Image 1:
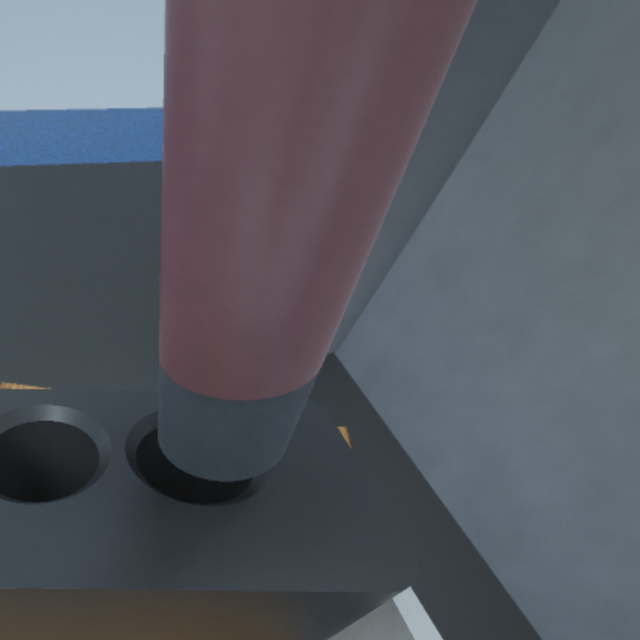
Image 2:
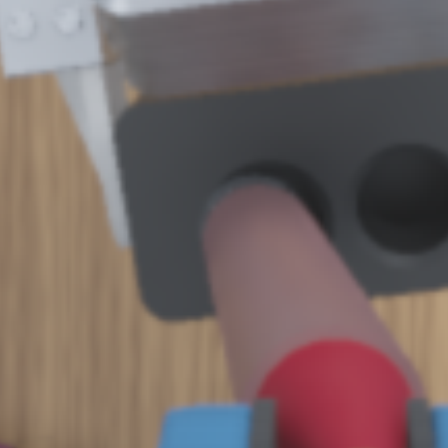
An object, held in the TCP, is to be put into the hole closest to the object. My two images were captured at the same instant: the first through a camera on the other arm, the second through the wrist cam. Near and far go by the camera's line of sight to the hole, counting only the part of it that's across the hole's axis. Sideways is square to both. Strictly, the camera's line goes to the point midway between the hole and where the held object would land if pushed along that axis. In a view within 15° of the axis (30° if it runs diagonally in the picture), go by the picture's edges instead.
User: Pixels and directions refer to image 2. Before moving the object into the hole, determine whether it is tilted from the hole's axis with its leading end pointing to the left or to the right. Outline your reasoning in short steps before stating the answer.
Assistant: Leading end at (253, 226)
50 mm back along its center line: (277, 284)
If it were straight, that would be at (233, 307)
The difference has a component of 44.9 px to the right
At about 7.23 px/mm, that's 44.9 / 7.23 = 6.2 mm
Its tail end leans asin(6.2 / 50) = 7° that way, so its leading end points to the left
Answer: Left
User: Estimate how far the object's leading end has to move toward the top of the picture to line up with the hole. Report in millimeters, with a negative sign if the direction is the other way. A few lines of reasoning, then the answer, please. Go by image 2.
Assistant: Leading end at (253, 226), hole at (270, 223)
Gap along the axis ≈ 2.8 mm
Pushed straight in, it lands at (254, 223)
Its miss has a component of 0.4 px toward the top of the picture
Scale that way ≈ 5.58 px/mm
Offset = 0.4 / 5.58 = 0.1 mm
Answer: -0.1
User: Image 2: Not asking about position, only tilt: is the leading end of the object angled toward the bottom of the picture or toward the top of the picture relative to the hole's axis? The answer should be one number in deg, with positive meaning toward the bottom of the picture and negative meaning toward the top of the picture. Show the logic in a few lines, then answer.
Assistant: Leading end at (253, 226)
50 mm back along its center line: (277, 284)
If it were straight, that would be at (233, 307)
The difference has a component of 21.9 px toward the top of the picture
At about 6.9 px/mm, that's 21.9 / 6.9 = 3.2 mm
Its tail end leans asin(3.2 / 50) = 4° that way, so its leading end points toward the bottom of the picture
Answer: 4
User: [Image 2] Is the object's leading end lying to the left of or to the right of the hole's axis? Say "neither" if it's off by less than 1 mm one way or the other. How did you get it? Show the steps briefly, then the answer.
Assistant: Leading end at (253, 226), hole at (270, 223)
Gap along the axis ≈ 2.8 mm
Pushed straight in, it lands at (254, 223)
Its miss has a component of 15.5 px to the left
Scale that way ≈ 5.77 px/mm
Offset = 15.5 / 5.77 = 2.7 mm
Answer: Left
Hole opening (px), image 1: (196, 450)
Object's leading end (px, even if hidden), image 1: (219, 438)
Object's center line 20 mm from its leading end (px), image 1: (248, 295)
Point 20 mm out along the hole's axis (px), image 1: (237, 316)
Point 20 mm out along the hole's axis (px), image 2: (264, 251)
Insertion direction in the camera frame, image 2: [0.00, -0.28, 0.96]
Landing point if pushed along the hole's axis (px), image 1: (214, 452)
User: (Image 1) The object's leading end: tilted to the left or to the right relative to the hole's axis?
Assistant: Right
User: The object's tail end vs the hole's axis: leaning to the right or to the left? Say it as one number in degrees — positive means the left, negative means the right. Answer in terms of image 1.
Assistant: 6
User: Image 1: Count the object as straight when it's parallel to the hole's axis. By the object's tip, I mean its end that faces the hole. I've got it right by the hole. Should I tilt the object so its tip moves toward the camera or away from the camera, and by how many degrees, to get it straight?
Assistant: Tip toward the camera, 5°
